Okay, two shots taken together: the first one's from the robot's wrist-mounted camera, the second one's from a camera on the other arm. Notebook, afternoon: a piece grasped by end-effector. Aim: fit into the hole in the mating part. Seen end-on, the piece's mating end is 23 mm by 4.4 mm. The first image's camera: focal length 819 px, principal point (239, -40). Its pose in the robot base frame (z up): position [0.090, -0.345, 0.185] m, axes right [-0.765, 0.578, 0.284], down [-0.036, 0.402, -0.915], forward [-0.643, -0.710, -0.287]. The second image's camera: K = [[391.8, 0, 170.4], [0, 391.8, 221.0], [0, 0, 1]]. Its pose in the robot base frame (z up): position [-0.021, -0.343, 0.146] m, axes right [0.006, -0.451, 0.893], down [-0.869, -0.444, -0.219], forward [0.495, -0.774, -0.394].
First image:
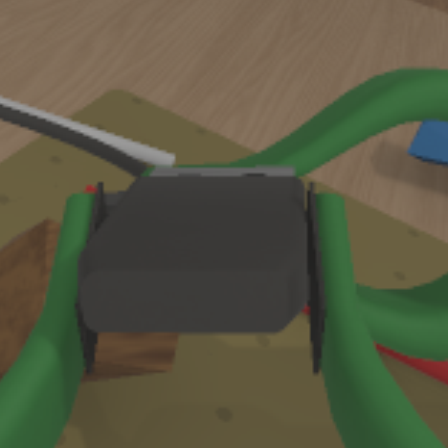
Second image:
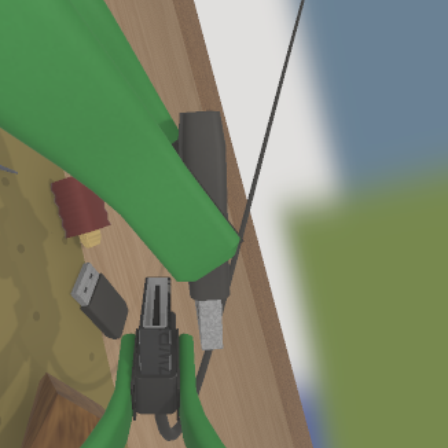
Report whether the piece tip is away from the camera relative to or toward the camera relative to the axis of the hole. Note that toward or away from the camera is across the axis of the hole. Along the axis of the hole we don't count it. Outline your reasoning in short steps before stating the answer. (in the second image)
The second image: tip at (207, 321), hole at (156, 299)
The first image: tip at (224, 180), hole at (156, 255)
Let g be the gap along the axis, d the offset away from the second image's camera, and s the offset to the right in the second image
s ≈ 12.5 mm
In the second image it looks -5.2 mm out along the axis: 0.85 g + 0.52 d - 0.04 s = -5.2
In the first image it looks 6.6 mm across the axis (right is positive): -0.95 d - 0.31 s = 6.6
Solving: g = 1.2 mm, d = -11.0 mm
So: Toward
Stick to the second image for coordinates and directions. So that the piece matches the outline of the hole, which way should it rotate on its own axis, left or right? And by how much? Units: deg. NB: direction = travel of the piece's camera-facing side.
Left, 1 deg
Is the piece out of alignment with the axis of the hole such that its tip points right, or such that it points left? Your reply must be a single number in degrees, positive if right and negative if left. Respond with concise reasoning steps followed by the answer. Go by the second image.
Tip at (207, 321)
30 mm back along its center line: (201, 196)
If it were straight, that would be at (211, 198)
The difference has a component of 9.7 px left
At about 4.76 px/mm, that's 9.7 / 4.76 = 2.0 mm
Its tail end leans asin(2.0 / 30) = 4° that way, so its tip points right
So: 4
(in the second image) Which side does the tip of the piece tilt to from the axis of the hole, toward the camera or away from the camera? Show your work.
If it were straight, the piece would be seen about 56° from end-on
It's seen about 60° from end-on
Its tail end leans 60 - 56 = 4° away from the camera, so its tip points toward the camera
So: Toward
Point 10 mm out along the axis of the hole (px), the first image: (150, 274)
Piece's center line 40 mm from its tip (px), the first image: (193, 275)
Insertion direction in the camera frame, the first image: [0.00, 0.06, 1.00]
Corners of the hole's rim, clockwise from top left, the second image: (149, 278), (165, 278), (164, 326), (144, 326)
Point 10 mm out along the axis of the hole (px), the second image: (156, 265)
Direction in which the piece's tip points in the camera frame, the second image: [0.07, 0.96, 0.27]
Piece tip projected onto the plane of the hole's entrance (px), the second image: (206, 325)
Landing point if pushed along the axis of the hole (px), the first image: (224, 178)
